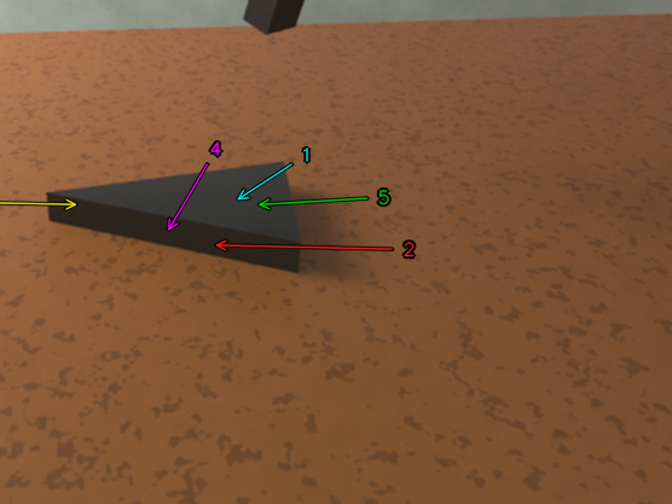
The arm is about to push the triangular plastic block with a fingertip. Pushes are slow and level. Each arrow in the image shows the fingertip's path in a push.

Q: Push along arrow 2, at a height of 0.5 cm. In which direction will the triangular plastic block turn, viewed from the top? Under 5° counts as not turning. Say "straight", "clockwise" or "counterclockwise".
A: clockwise
